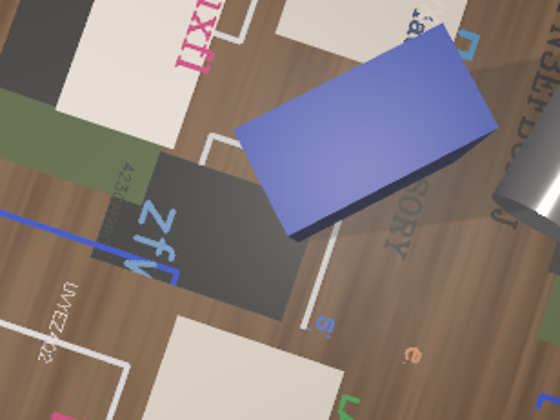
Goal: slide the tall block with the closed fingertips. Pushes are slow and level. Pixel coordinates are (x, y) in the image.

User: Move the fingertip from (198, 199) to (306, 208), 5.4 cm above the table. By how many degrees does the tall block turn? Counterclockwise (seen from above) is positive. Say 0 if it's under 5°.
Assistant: 14
